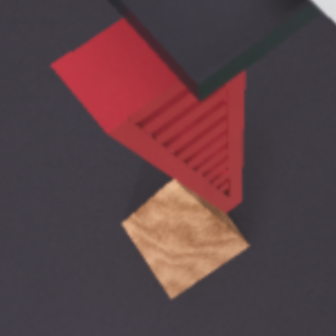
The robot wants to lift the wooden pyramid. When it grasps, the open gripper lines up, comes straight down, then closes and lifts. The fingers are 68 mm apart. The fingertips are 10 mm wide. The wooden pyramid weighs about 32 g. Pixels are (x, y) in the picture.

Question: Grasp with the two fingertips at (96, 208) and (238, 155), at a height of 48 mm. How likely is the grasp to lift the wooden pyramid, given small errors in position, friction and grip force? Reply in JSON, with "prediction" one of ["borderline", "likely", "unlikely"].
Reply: {"prediction": "borderline"}
